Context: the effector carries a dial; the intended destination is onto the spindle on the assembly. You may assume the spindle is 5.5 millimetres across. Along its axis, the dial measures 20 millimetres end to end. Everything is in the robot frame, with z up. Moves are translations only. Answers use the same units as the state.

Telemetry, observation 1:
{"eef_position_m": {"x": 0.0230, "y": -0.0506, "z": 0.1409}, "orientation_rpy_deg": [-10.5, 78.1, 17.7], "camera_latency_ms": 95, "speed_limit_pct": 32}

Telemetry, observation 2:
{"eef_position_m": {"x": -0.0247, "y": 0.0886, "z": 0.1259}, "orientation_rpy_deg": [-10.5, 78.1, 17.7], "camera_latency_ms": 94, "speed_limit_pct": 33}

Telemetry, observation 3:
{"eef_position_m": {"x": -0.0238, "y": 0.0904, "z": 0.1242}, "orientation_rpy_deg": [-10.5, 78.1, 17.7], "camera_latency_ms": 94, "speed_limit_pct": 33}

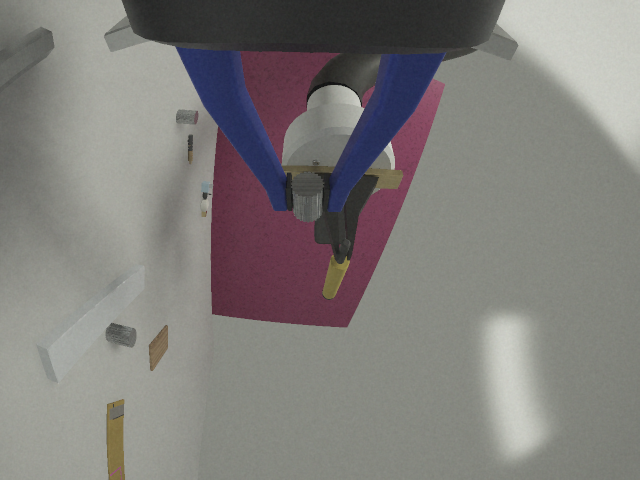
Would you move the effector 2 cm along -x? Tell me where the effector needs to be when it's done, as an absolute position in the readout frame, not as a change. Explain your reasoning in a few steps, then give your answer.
Now at {"x": -0.0238, "y": 0.0904, "z": 0.1242}
Move by {"x": -0.0200, "y": 0.0000, "z": 0.0000}
x: -0.0238 - 0.0200 = -0.0438
y: 0.0904 + 0.0000 = 0.0904
z: 0.1242 + 0.0000 = 0.1242
=> {"x": -0.0438, "y": 0.0904, "z": 0.1242}
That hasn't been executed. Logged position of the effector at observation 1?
{"x": 0.0230, "y": -0.0506, "z": 0.1409}
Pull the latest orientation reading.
[-10.5, 78.1, 17.7]
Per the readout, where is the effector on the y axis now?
0.0904 m
